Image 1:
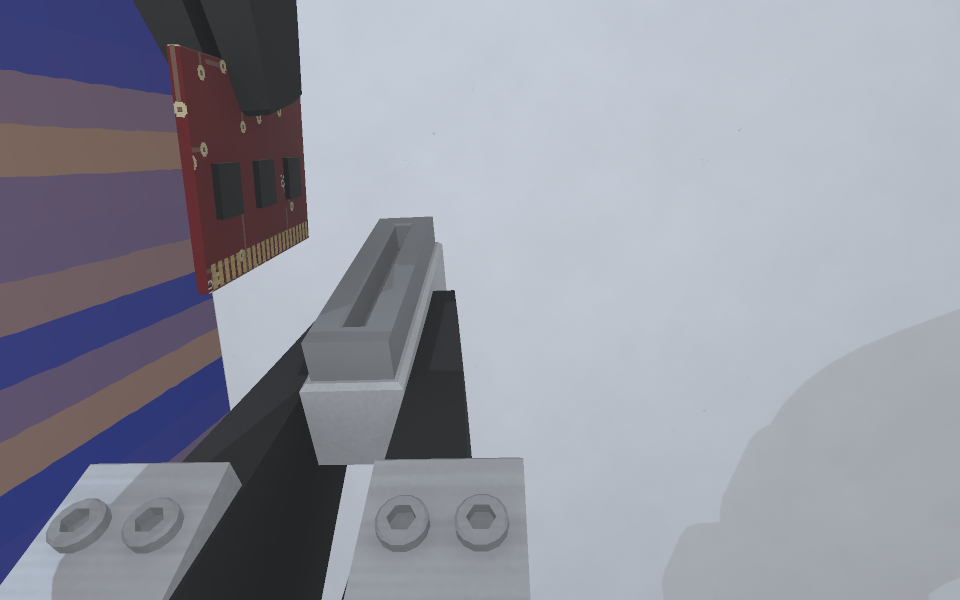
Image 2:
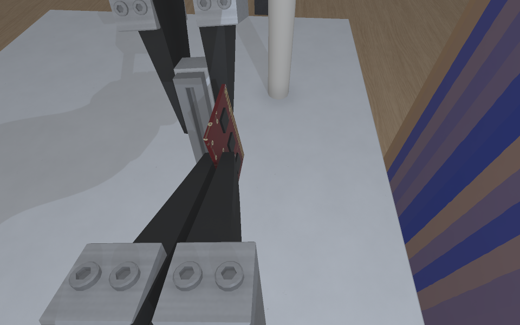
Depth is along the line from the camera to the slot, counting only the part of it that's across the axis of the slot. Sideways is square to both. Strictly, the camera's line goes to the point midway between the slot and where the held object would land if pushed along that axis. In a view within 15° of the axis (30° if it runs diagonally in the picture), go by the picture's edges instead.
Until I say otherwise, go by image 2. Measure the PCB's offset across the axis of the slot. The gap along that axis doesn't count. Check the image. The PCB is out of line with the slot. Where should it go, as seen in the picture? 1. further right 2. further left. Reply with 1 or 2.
2
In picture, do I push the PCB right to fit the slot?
No
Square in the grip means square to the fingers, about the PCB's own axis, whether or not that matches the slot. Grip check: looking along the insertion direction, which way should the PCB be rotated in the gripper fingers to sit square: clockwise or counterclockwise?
Clockwise
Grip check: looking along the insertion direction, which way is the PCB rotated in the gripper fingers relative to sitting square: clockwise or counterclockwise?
Counterclockwise
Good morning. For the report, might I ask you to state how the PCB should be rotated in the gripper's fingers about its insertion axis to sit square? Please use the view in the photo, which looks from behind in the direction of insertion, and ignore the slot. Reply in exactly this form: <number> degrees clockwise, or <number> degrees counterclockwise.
3 degrees clockwise
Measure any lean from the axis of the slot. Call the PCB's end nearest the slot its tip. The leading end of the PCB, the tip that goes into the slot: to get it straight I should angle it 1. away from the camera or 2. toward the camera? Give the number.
1
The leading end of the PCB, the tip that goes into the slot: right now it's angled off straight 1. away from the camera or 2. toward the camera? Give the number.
2
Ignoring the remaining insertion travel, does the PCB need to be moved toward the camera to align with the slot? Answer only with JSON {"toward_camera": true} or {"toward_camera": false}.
{"toward_camera": false}
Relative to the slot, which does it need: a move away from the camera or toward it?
away
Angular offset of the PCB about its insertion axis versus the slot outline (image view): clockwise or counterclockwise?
counterclockwise
